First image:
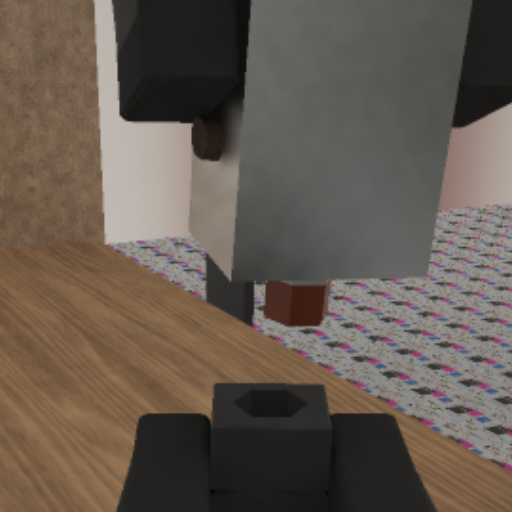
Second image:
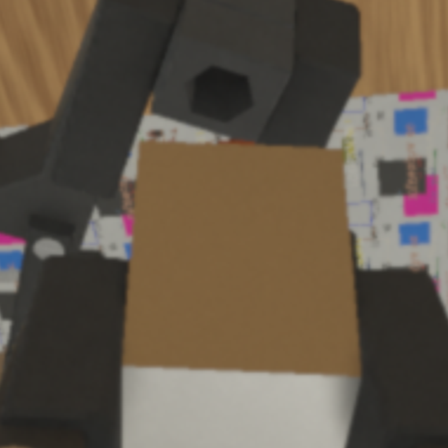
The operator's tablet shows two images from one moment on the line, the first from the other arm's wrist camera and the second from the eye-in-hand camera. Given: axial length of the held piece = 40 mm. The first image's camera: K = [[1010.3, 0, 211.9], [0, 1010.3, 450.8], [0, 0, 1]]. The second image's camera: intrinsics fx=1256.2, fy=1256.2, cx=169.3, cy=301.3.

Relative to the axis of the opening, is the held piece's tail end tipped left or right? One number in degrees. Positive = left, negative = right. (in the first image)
-4
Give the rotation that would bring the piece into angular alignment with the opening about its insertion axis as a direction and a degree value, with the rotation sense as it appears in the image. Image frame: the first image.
clockwise 16 deg
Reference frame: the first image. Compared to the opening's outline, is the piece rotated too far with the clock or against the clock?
against
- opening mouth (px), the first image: [270, 403]
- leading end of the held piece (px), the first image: [295, 316]
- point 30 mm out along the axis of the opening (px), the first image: [277, 163]
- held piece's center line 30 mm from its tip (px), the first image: [322, 55]
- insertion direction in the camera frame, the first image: [0.00, 0.89, 0.46]
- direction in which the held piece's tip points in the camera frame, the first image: [-0.06, 0.89, 0.46]
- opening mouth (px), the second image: [219, 94]
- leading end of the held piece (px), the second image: [234, 161]
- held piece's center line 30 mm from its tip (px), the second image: [234, 354]
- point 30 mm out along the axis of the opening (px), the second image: [201, 264]
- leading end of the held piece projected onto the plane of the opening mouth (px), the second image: [239, 100]
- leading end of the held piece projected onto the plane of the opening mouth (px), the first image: [291, 403]
